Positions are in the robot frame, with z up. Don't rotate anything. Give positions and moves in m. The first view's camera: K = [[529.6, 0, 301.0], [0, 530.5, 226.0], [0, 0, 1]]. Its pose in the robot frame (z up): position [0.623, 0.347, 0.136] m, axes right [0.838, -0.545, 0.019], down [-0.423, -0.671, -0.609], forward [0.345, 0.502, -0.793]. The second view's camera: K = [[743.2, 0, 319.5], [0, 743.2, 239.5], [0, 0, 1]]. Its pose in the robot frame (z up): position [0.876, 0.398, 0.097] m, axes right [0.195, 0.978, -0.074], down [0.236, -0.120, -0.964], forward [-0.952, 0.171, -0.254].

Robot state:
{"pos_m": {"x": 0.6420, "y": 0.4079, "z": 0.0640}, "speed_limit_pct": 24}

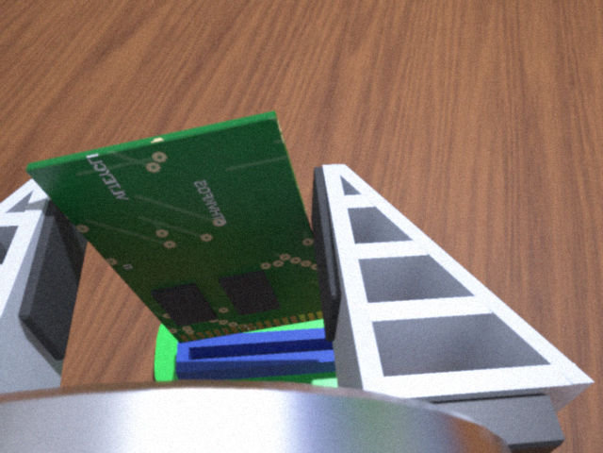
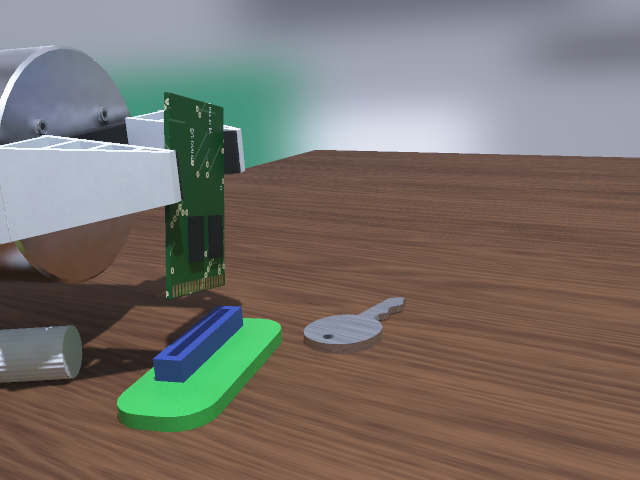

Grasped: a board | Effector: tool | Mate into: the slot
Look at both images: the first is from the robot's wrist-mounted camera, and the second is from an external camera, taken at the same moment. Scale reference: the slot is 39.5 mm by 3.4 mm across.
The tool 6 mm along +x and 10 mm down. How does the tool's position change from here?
{"x": 0.0060, "y": 0.0000, "z": -0.0100}
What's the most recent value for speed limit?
24%
